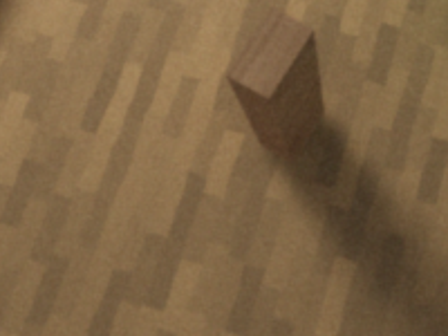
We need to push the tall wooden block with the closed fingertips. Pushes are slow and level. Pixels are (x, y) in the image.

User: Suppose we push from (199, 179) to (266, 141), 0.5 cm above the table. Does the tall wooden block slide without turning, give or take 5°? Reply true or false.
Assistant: true
